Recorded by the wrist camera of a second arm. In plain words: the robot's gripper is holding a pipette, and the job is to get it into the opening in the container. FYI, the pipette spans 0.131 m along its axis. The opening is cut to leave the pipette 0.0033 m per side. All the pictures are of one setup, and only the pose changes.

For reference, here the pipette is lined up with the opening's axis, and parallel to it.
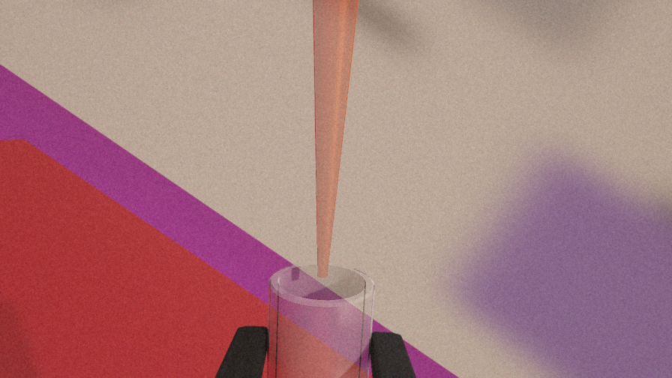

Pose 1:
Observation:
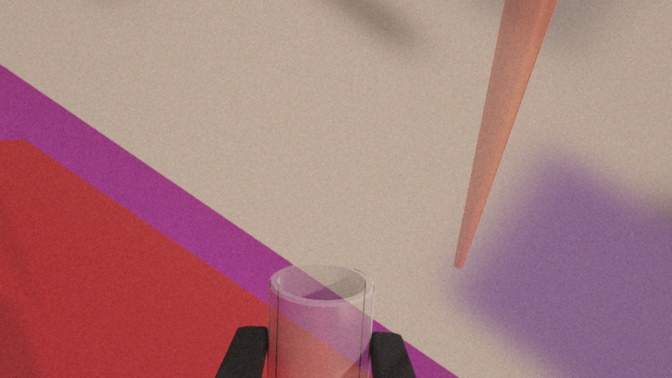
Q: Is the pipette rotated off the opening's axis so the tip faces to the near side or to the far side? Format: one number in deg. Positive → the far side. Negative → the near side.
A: 10
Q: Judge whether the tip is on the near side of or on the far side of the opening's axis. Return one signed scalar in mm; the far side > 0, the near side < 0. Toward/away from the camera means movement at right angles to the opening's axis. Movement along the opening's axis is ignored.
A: 7.2
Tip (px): (458, 266)
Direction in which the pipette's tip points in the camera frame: [-0.14, 0.91, 0.39]

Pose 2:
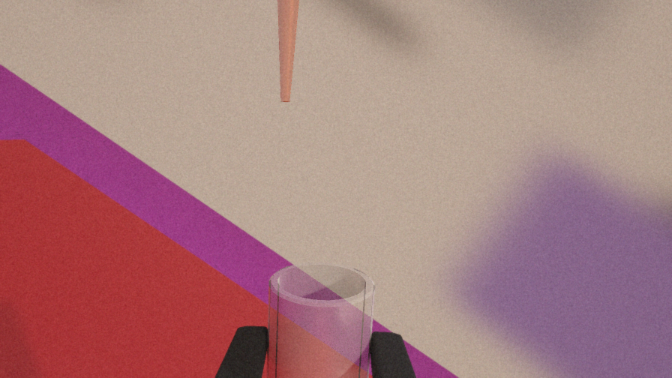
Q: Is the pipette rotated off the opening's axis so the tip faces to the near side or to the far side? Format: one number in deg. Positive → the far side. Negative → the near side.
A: 0
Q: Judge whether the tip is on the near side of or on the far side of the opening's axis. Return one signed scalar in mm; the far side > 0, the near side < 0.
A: 12.5
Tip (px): (285, 101)
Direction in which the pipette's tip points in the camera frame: [-0.05, 0.97, 0.22]
